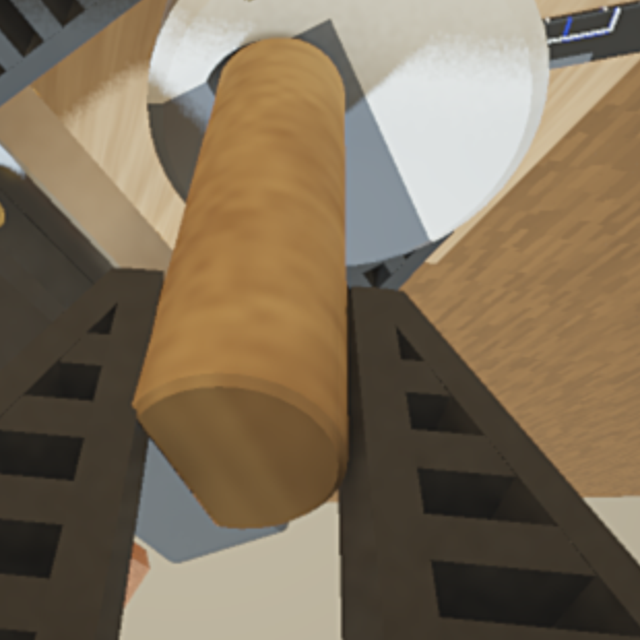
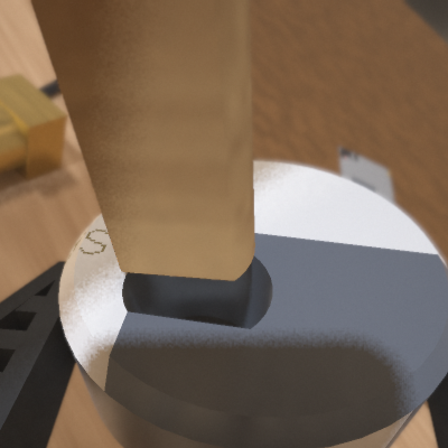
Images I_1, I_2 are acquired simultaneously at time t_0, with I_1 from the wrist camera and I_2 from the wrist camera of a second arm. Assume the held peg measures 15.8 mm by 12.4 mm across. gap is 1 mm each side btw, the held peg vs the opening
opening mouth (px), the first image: (269, 107)
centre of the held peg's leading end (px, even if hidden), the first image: (279, 101)
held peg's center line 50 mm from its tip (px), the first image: (241, 378)
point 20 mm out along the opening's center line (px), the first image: (265, 201)
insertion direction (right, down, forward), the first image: [0.09, -0.74, 0.67]
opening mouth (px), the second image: (197, 285)
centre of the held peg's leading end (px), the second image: (187, 253)
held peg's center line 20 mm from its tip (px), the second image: (153, 60)
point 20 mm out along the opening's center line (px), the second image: (192, 111)
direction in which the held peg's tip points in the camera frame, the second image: [0.09, 0.64, 0.76]
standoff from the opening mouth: 3 mm
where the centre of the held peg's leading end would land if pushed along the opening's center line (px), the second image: (188, 271)
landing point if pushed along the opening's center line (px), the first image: (279, 90)

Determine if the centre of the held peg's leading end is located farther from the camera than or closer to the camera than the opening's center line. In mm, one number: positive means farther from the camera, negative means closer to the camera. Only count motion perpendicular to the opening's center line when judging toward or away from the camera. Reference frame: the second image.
2

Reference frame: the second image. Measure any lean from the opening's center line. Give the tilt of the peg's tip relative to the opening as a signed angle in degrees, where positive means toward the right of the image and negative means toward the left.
+6°

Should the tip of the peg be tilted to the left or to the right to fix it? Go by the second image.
The tip should be tilted to the left.

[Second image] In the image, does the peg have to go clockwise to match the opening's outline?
No.

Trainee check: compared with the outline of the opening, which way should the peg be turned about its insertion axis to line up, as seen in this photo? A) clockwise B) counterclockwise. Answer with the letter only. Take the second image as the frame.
B

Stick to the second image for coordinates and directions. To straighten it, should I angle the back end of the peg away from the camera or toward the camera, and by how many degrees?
Toward the camera, 2 degrees

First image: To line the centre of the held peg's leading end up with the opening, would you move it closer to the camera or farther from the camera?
farther
